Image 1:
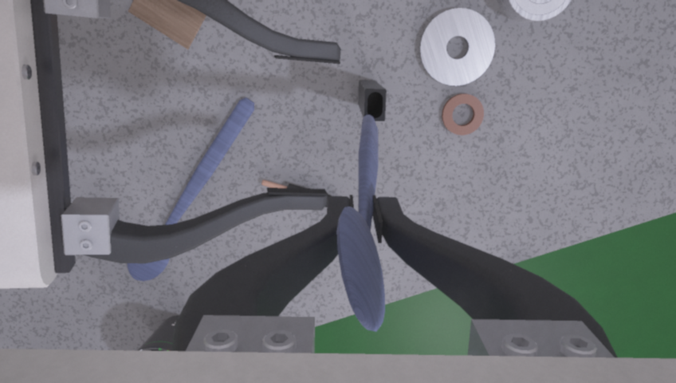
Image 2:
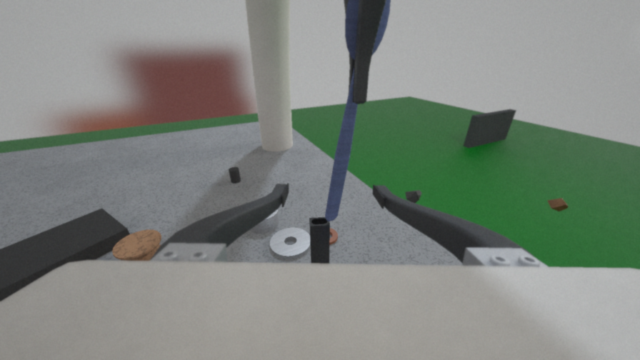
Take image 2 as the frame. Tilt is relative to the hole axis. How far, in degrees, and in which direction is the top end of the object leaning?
7° to the right
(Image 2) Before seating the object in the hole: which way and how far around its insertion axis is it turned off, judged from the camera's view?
counterclockwise 25°
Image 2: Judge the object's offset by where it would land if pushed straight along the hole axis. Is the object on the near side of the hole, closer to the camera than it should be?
Yes
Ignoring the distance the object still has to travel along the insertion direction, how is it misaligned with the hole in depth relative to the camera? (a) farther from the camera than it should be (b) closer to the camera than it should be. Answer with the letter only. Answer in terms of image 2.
b
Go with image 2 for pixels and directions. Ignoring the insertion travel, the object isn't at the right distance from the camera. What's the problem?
It's too close to the camera.
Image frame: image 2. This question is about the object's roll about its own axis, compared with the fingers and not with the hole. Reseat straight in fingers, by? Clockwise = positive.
+25°
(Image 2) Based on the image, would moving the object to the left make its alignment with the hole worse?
No
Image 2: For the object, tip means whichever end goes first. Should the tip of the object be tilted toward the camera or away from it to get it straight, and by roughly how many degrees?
Toward the camera, 4°
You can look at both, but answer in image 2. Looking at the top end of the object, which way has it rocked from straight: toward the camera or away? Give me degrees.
Toward the camera, 4°
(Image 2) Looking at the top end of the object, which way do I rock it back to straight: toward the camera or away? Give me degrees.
Away from the camera, 4°
